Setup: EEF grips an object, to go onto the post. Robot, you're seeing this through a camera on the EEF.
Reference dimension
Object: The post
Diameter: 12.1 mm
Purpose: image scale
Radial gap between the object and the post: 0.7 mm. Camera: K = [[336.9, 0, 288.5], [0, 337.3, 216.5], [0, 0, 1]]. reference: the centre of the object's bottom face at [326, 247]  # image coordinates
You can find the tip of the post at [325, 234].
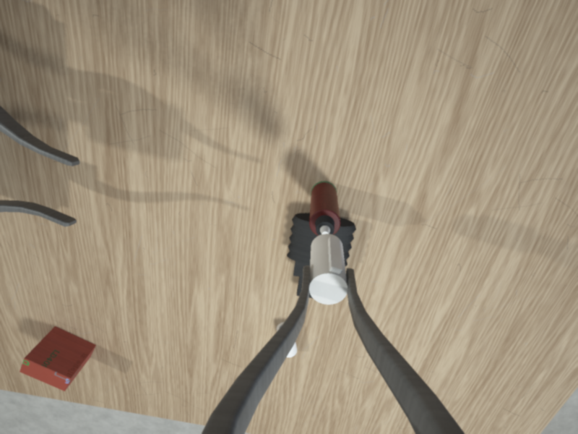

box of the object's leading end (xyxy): [311, 233, 342, 260]
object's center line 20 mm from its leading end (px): [327, 269]
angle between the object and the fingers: 0 degrees
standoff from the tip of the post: 23.0 mm
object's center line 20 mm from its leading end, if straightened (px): [327, 269]
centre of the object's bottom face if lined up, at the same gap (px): [325, 255]
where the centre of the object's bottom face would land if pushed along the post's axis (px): [325, 226]
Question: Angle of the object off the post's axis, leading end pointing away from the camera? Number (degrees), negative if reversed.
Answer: 0
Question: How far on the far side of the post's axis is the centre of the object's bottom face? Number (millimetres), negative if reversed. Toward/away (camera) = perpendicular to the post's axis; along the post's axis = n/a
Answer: -5.1
